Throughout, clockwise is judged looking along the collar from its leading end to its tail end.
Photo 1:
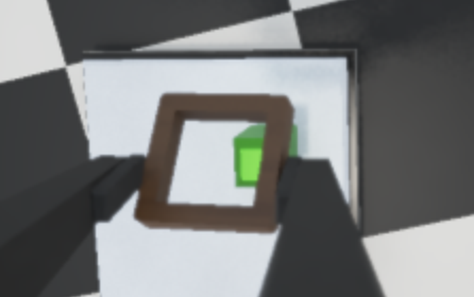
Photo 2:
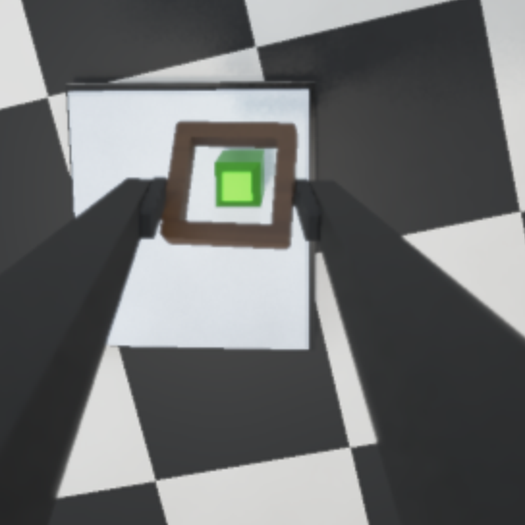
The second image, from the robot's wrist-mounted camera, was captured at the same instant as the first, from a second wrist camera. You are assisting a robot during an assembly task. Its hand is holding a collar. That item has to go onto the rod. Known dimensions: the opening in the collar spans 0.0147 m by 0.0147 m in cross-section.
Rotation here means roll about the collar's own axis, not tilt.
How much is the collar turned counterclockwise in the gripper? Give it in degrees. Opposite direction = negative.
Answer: 5
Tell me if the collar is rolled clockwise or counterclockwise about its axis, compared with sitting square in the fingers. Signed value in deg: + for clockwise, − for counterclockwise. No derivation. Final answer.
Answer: -5
